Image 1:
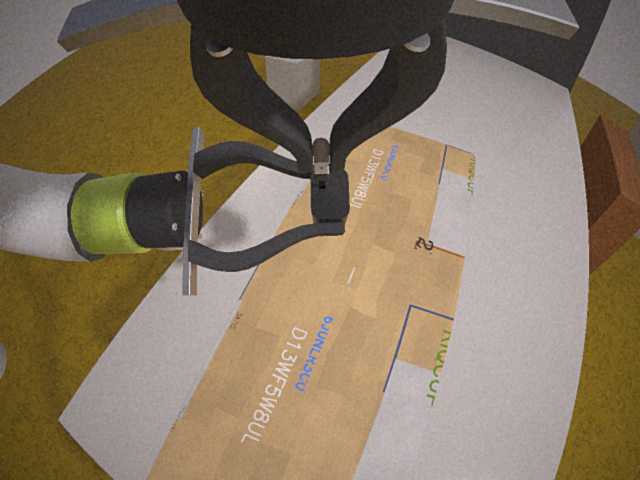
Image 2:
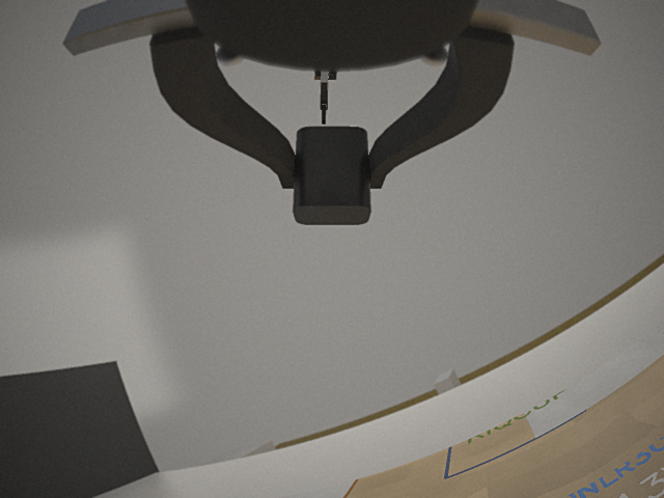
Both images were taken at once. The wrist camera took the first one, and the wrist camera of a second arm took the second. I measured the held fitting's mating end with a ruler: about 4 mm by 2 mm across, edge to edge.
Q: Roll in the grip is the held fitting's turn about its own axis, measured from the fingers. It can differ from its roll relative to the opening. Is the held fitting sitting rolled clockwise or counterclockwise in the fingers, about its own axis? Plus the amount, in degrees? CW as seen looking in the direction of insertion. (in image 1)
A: Hard to tell from this view: probably between 4° clockwise and 32° counterclockwise. A closer look or another angle would help.

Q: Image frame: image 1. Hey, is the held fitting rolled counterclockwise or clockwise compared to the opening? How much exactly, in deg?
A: Hard to tell from this view: probably between 5° clockwise and 31° counterclockwise. A closer look or another angle would help.

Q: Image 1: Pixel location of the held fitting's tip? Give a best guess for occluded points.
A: [321, 183]

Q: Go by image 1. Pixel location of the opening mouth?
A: [321, 186]

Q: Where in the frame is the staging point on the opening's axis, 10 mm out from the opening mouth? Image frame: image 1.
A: [321, 181]

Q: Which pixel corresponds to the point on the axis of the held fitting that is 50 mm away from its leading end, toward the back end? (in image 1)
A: [321, 149]

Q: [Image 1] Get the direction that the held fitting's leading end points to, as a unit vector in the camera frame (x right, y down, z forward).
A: [0.01, 0.15, 0.99]

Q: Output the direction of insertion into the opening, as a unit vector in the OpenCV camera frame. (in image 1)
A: [0.01, 0.15, 0.99]

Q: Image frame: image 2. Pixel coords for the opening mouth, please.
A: [323, 134]

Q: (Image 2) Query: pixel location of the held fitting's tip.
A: [323, 122]

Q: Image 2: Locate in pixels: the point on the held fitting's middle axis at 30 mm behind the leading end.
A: [324, 76]

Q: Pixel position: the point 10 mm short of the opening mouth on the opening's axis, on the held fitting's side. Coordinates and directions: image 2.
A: [323, 117]

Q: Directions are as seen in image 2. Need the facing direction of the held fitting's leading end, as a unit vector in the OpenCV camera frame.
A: [0.00, 0.97, -0.26]

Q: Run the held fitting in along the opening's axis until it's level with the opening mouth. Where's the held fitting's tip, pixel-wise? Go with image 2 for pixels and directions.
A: [323, 134]

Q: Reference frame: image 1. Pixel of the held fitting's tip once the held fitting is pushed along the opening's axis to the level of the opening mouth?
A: [321, 186]
